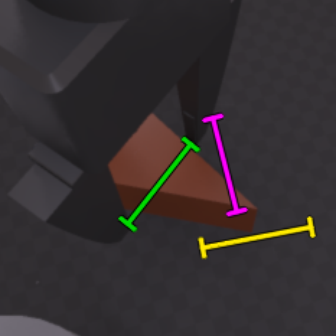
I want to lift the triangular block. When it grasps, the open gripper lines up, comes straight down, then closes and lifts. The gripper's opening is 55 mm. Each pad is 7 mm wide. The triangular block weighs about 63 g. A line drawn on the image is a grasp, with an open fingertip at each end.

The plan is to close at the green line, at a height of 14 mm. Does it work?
Yes.
